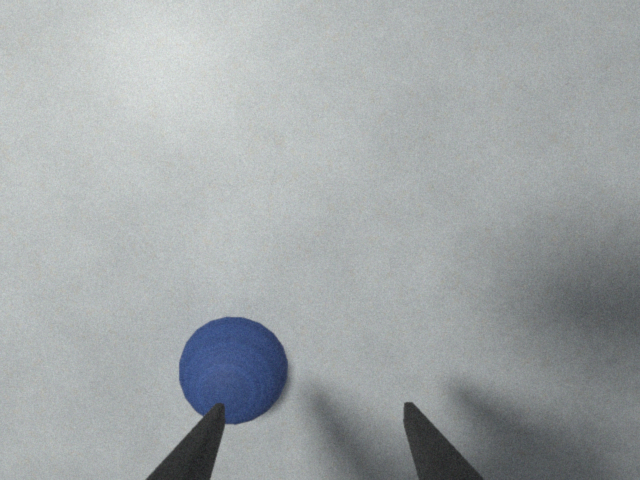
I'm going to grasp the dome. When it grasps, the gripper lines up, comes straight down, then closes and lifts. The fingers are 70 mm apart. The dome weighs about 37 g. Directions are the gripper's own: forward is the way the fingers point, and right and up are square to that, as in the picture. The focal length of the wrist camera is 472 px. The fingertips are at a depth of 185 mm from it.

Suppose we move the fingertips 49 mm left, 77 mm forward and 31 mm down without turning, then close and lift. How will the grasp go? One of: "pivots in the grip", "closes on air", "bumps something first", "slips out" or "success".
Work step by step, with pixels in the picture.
Open fingertips: (165, 386) and (289, 385)
Their height above the table: 8 mm
Way in: clear.
The fingers overlap it by 23 mm from their tips.
Width at the pads: 58 mm
Once gripped, the pads press on it about 15° from head-on.
Weight: about 37 g
Center of mass: (231, 377), 8 mm horizontally from the middle of where it's gripped
The pads can hold that.
Answer: success
